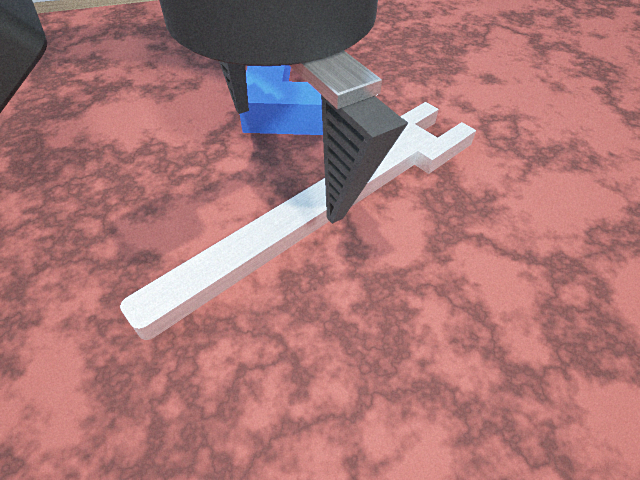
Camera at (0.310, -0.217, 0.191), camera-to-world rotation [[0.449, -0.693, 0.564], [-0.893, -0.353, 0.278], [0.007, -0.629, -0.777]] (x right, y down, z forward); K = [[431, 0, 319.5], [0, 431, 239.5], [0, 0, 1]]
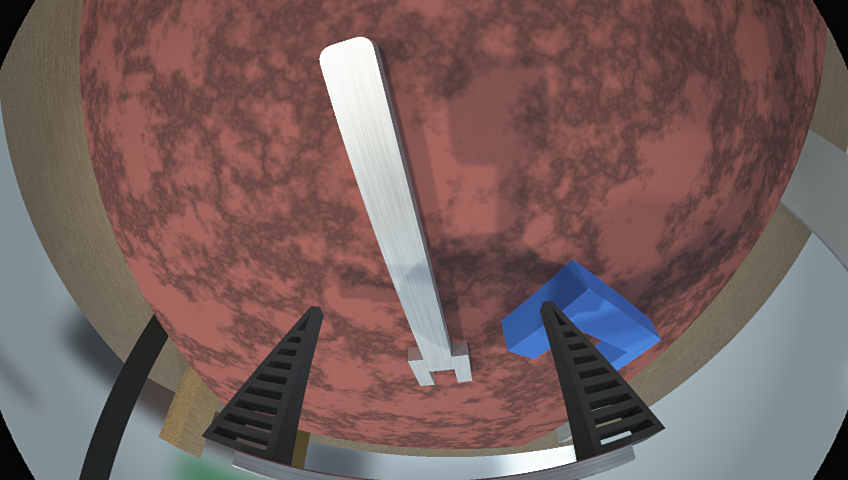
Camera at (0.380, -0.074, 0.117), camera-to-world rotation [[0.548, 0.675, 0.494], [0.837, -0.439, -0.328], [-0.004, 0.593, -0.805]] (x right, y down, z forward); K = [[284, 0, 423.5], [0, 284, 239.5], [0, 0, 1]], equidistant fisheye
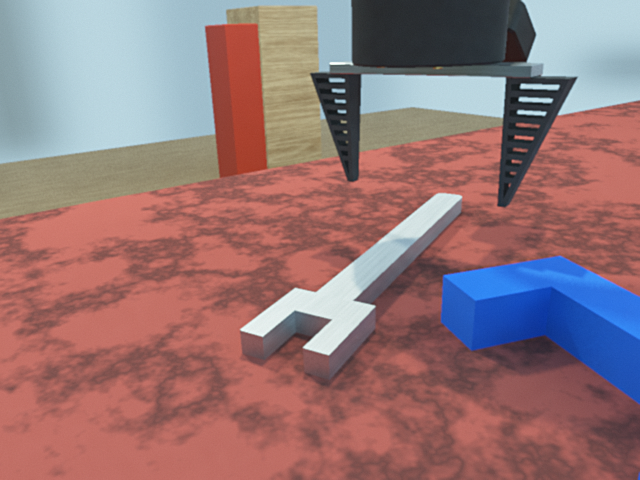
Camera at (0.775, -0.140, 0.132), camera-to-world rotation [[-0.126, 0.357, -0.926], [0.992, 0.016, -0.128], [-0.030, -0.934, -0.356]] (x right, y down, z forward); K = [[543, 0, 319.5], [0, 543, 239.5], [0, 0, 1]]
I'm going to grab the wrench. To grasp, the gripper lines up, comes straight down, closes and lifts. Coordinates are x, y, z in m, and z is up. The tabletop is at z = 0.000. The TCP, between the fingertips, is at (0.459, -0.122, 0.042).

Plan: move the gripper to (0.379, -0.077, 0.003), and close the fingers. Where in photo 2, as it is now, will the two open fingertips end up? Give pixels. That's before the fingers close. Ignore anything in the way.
(297, 75) and (537, 65)

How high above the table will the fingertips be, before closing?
0.003 m

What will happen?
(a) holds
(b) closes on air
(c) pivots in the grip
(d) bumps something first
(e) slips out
c

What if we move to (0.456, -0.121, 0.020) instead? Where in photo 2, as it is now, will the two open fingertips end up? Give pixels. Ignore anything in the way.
(331, 273) and (528, 269)

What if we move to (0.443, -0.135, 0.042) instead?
(278, 298) and (501, 298)

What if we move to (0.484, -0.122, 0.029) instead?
(363, 318) and (547, 312)

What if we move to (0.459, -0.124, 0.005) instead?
(337, 258) and (517, 254)

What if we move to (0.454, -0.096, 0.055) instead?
(350, 309) and (605, 297)

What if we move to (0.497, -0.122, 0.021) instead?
(381, 320) and (548, 313)

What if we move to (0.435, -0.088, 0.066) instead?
(317, 290) and (634, 277)
